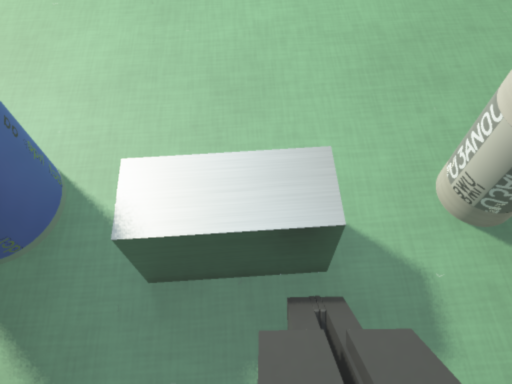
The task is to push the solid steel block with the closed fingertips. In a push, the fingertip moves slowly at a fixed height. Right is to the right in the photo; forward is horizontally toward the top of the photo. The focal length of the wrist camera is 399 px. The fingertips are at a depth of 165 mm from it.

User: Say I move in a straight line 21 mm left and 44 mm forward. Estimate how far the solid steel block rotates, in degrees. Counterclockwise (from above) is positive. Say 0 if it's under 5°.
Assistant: 24

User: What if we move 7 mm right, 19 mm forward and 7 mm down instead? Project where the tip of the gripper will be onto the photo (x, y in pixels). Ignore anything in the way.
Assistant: (326, 284)
